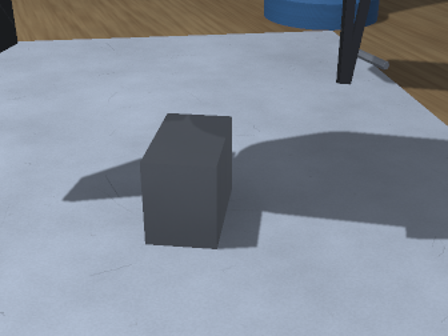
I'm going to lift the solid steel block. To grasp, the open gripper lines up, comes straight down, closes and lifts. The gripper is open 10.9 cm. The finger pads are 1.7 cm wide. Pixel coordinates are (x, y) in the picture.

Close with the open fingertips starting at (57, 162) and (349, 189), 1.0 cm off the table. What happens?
It's held firmly, and lifts cleanly.
